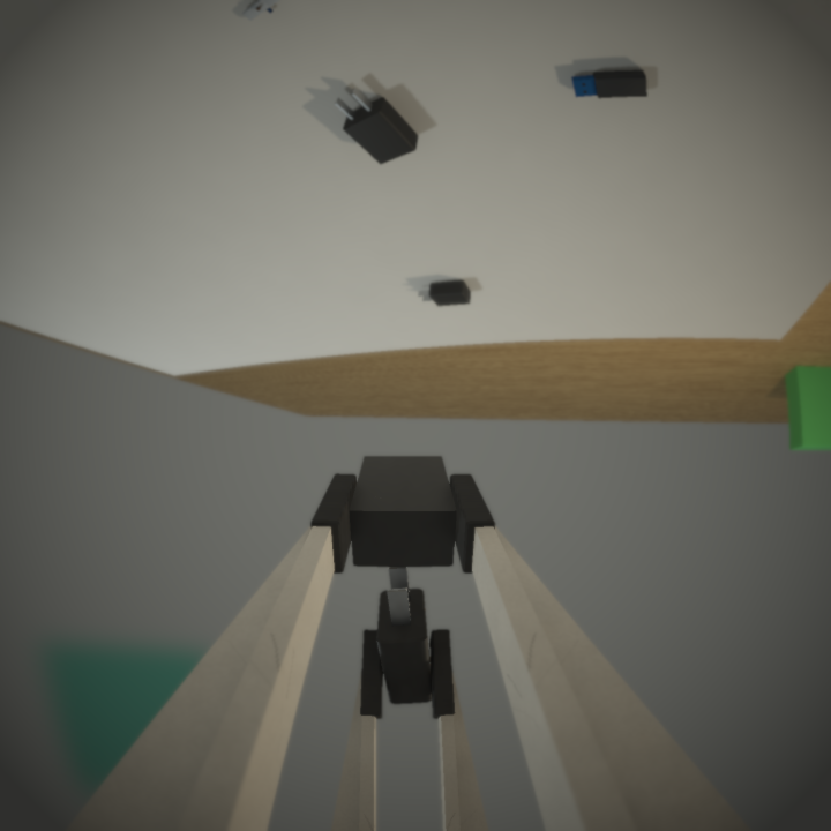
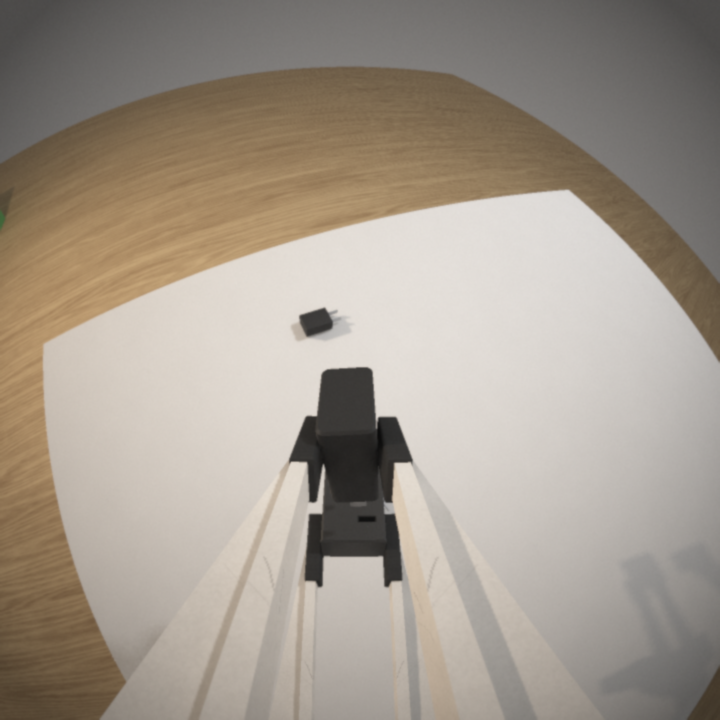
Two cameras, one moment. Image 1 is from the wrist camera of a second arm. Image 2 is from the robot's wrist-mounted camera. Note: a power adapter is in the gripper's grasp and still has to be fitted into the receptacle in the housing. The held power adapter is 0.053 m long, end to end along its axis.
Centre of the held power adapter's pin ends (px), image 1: (397, 577)
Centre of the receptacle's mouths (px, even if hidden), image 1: (384, 536)
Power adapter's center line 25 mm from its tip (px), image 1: (404, 630)
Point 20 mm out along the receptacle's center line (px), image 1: (385, 585)
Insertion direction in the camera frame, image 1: [0.01, -0.97, -0.25]
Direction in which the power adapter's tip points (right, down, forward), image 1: [-0.07, -0.97, -0.24]
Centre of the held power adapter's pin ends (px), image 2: (358, 491)
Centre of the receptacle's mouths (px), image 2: (366, 506)
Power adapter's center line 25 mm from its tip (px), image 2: (353, 455)
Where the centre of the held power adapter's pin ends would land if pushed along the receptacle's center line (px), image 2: (357, 509)
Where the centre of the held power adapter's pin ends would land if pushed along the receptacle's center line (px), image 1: (396, 538)

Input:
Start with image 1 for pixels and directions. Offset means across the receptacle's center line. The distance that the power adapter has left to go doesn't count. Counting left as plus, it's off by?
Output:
-3.9 mm

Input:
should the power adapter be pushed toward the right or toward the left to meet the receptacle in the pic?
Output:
toward the left

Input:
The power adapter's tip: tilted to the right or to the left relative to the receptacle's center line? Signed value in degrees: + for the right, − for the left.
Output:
-5

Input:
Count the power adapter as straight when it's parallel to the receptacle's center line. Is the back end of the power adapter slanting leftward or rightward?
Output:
It slants rightward.

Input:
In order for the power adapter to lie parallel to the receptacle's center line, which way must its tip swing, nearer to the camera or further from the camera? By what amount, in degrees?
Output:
Nearer, 1°

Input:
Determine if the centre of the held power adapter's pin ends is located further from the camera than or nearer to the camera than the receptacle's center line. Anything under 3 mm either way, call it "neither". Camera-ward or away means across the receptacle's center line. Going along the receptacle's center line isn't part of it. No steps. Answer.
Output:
neither

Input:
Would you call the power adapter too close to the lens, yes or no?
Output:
Yes

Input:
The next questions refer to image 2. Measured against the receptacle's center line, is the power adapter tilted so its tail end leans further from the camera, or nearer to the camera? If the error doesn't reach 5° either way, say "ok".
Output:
ok

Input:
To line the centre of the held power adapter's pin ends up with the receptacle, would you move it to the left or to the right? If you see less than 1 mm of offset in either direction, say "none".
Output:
Right
